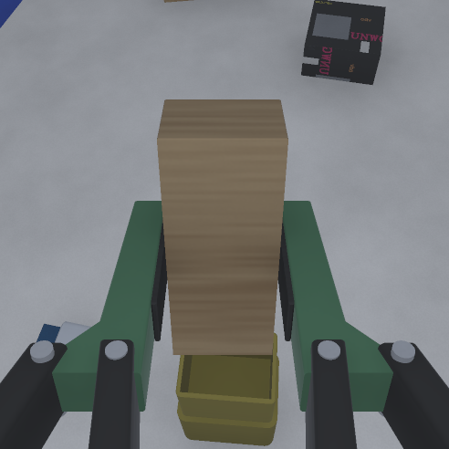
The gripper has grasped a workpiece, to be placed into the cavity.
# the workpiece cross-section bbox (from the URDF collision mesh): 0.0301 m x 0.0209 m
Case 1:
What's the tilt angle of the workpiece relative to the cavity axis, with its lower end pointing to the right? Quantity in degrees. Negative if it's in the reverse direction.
-3
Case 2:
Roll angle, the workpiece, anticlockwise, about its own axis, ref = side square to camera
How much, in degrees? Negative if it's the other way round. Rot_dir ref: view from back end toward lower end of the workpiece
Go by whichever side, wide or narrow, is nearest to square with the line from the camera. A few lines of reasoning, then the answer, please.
Across its lower end, its midline runs from (175,329) to (269,329)
Square to the camera, that would run from (175,329) to (269,329)
So it's rolled about 0°
Answer: 0
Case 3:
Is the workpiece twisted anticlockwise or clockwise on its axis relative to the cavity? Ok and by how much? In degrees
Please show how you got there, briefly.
Across its lower end, its midline runs from (175,329) to (269,329)
Matched to the cavity, that would run from (176,326) to (269,332)
So it's rolled about 5° anticlockwise
Answer: anticlockwise, 5°
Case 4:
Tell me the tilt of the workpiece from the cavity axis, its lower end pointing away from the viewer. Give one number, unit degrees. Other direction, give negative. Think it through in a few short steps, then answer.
If it were straight, the workpiece would be seen about 22° from end-on
It's seen about 42° from end-on
Its back end leans 42 - 22 = 20° away from the viewer, so its lower end points toward the viewer
Answer: -20
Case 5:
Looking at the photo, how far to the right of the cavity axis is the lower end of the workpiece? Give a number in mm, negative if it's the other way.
-1.0
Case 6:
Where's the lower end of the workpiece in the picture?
(222,329)
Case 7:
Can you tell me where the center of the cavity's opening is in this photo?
(227,363)
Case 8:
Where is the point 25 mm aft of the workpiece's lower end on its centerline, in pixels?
(222,271)
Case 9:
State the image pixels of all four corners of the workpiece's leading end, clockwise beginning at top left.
(177,305), (267,305), (272,355), (173,355)
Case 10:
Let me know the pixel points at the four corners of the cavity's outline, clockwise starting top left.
(187,329), (273,335), (271,399), (179,392)
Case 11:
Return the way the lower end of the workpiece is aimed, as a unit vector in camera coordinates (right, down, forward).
[0.00, 0.82, 0.57]
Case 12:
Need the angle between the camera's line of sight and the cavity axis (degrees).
18°
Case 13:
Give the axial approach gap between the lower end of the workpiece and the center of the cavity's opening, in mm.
30.6 mm
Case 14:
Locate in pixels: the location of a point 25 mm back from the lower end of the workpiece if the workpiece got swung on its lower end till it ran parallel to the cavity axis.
(220,296)
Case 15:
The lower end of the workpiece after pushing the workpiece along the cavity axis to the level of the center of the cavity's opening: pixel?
(224,361)
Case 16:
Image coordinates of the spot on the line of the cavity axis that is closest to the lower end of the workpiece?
(226,331)
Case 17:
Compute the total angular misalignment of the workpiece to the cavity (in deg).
20°
